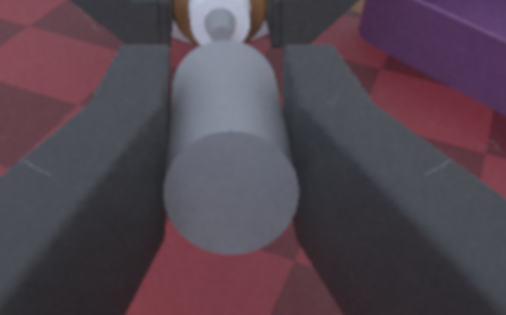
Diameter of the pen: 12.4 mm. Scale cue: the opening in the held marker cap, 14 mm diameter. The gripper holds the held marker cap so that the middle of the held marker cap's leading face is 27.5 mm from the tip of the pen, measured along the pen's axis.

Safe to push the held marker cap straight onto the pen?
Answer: Yes. It's lined up and straight, so slide it straight on.
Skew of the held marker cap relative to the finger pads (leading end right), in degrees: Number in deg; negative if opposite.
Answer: 0
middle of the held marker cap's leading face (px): (224, 88)
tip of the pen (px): (220, 35)
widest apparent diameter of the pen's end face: 20 px
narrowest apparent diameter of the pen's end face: 19 px
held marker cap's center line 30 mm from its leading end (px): (229, 172)
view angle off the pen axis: 17°
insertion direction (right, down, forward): [0.00, -0.24, 0.97]
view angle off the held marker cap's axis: 20°
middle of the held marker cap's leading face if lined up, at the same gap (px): (223, 88)
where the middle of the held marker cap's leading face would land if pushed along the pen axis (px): (221, 36)
